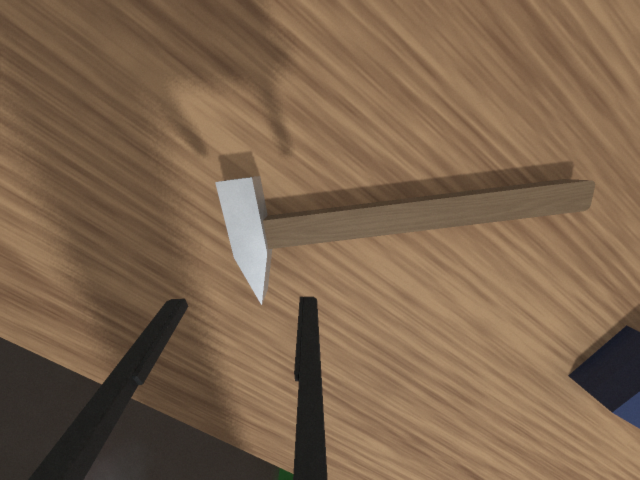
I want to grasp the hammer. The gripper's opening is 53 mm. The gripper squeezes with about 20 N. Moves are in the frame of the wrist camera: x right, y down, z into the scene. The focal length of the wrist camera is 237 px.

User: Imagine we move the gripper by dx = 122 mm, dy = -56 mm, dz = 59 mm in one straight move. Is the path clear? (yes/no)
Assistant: yes
